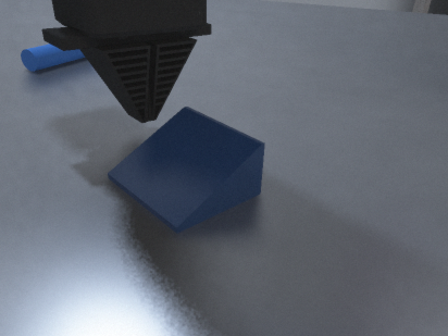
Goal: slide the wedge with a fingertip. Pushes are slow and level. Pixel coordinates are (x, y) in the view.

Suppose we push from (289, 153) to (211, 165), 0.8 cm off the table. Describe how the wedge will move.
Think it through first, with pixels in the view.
In the view, it goes mostly left.
The center of mass is at (194, 165).
The push's line passes through the center of mass.
Pushing left, through the center of mass, slides it with almost no turn.
Answer: It slides along with almost no turn.
